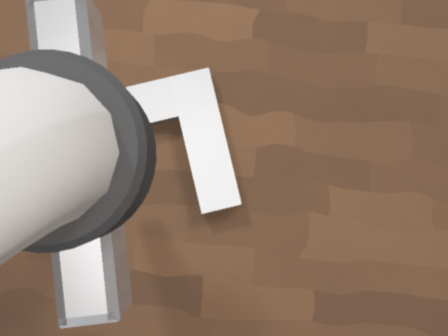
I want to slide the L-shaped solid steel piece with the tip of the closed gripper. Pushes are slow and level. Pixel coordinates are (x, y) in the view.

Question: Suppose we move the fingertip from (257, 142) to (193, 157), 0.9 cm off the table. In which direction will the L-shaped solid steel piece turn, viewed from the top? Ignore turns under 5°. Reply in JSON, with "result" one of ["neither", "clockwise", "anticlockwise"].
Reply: {"result": "clockwise"}

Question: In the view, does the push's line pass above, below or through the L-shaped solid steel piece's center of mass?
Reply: Below it
